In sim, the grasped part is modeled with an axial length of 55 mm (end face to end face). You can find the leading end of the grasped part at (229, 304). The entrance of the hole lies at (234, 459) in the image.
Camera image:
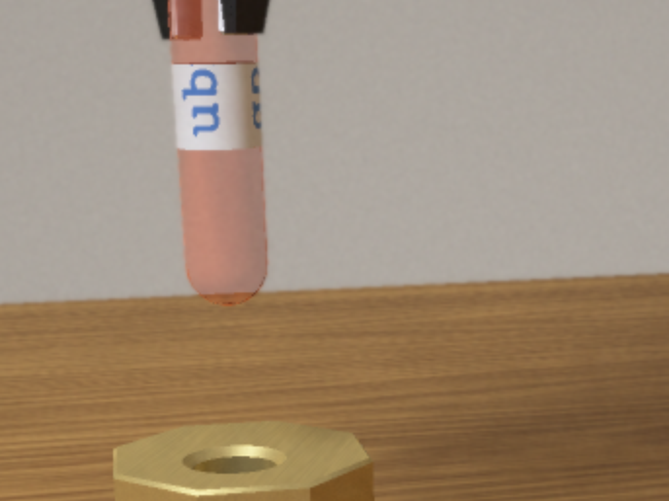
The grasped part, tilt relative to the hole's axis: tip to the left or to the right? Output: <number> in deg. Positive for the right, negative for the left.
1
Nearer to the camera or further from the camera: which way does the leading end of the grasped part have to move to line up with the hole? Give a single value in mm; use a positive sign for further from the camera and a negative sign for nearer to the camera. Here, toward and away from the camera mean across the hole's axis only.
0.2
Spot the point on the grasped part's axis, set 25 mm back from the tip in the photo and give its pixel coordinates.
(220, 160)
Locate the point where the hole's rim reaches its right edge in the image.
(277, 457)
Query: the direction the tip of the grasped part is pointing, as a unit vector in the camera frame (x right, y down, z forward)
[0.02, 0.95, 0.30]
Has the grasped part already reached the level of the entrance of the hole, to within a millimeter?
No
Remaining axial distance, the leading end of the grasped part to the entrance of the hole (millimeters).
28.6 mm
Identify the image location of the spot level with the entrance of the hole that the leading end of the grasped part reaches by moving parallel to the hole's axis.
(235, 459)
